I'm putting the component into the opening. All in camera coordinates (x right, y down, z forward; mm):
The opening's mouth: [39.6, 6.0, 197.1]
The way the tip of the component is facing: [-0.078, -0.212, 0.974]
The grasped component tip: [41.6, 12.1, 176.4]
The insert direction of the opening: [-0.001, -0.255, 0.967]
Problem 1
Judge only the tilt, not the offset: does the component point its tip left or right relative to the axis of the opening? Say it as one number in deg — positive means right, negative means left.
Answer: -4
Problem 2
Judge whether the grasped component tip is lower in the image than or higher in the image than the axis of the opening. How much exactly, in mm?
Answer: lower, 0.6 mm
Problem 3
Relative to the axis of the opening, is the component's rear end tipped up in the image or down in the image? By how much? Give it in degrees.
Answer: up, 2 degrees
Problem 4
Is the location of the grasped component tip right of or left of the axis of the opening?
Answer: right
